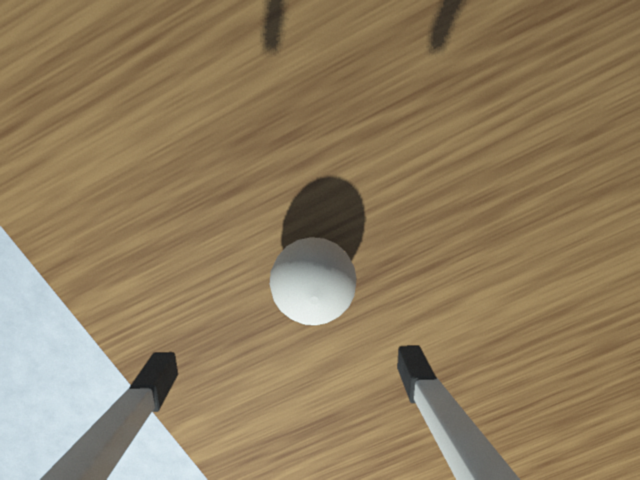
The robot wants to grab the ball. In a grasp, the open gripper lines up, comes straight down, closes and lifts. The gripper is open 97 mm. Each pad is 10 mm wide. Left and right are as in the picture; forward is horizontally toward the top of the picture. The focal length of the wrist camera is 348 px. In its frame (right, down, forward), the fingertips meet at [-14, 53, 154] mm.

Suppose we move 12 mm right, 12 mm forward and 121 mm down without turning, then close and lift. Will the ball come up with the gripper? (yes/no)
no

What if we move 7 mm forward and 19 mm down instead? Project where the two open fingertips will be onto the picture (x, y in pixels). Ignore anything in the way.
[189, 326] and [388, 321]

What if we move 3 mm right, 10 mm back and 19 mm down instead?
[200, 356] and [393, 351]
